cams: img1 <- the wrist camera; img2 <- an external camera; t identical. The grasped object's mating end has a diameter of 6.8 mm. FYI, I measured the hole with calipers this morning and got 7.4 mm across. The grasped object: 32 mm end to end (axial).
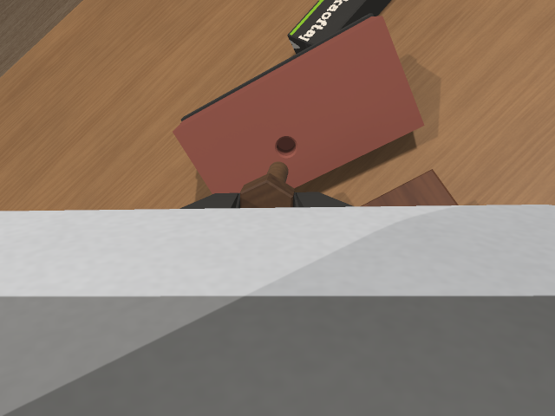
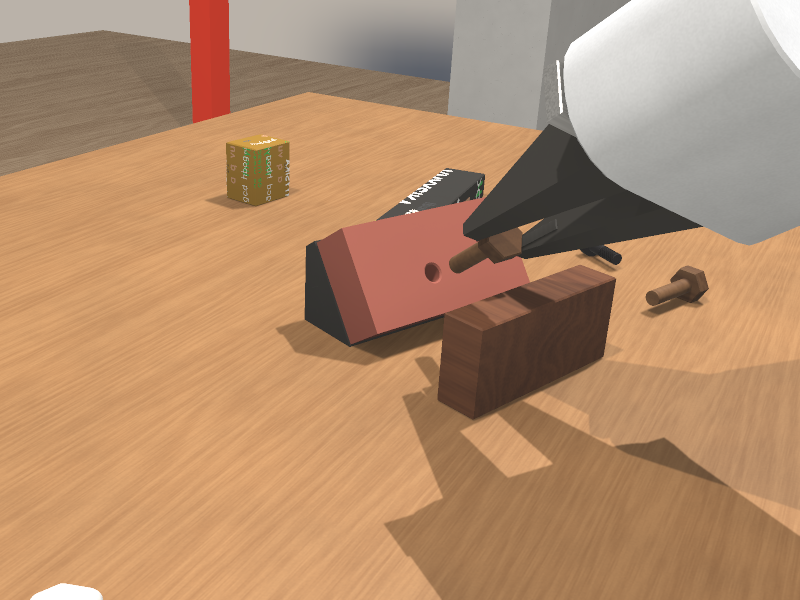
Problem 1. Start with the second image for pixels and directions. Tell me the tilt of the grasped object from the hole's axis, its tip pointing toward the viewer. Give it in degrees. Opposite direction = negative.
-5
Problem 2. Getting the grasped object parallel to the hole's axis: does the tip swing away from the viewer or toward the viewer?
toward
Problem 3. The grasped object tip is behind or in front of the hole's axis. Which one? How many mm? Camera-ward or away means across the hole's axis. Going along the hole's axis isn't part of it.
in front, 4.1 mm
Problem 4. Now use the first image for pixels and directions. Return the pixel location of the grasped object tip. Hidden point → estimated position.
[278, 171]
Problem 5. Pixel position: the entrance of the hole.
[286, 147]
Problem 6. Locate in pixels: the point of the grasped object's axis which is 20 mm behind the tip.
[271, 192]
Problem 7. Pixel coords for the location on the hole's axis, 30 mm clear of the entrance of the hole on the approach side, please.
[287, 173]
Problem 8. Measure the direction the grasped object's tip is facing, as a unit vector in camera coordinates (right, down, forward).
[0.11, -0.40, 0.91]
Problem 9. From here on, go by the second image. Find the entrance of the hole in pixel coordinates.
[433, 272]
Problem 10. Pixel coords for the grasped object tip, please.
[456, 265]
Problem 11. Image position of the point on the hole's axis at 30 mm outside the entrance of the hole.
[481, 251]
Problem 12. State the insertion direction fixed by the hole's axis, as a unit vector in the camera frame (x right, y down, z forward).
[-0.56, 0.24, 0.79]
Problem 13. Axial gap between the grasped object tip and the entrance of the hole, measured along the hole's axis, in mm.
19.0 mm
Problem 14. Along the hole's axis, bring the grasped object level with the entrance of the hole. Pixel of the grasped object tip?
[427, 278]
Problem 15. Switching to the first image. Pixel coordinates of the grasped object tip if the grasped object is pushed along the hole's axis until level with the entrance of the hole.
[278, 154]
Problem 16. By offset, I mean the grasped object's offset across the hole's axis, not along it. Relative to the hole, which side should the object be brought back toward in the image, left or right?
Right
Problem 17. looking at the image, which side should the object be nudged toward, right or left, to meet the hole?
right
